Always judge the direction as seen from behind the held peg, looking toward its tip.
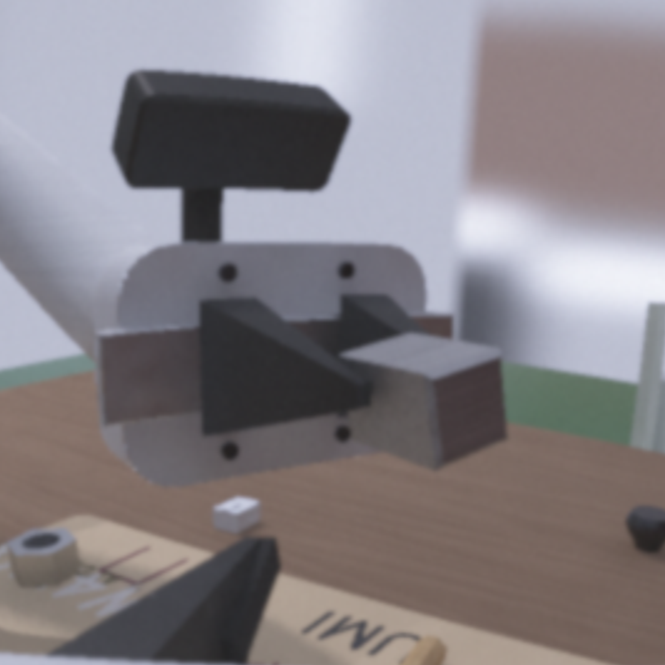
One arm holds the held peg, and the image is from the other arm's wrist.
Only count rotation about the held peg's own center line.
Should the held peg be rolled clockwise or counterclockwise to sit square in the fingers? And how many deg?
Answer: counterclockwise, 11°

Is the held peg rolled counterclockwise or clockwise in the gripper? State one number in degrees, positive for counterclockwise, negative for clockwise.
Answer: -11
